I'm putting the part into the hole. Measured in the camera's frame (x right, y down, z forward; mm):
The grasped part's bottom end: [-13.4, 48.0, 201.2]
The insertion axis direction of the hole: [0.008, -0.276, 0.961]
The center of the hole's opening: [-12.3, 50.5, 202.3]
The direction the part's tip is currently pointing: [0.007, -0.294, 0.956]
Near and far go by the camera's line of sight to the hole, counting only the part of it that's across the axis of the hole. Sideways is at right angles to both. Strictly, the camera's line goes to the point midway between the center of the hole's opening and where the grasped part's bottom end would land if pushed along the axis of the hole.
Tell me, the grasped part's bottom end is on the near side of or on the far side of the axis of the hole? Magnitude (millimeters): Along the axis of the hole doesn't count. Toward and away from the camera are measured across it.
2.6 mm to the near side
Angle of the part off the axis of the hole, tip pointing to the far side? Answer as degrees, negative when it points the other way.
-1
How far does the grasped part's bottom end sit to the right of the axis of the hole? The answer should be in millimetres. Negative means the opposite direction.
-1.4
